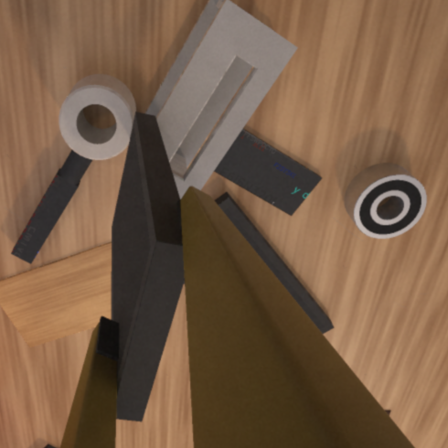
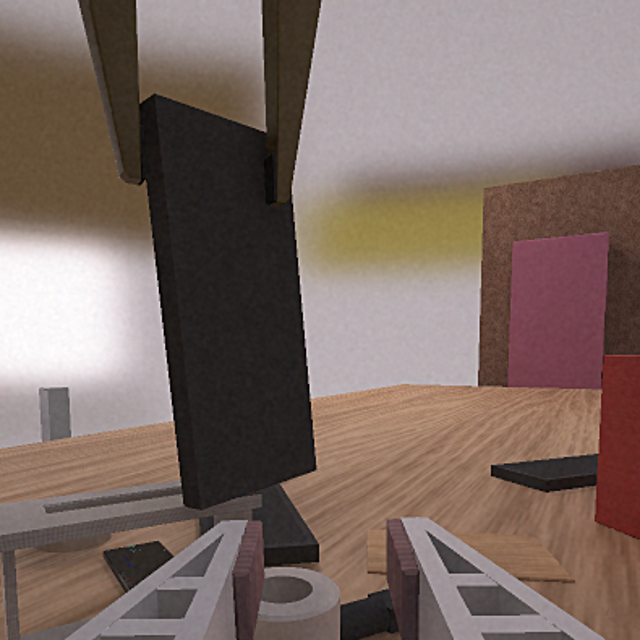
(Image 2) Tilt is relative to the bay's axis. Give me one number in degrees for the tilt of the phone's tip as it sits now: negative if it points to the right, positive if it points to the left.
-5°
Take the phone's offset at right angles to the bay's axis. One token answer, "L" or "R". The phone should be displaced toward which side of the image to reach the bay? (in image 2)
L
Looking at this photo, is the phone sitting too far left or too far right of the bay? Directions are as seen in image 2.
It's sitting too far right.
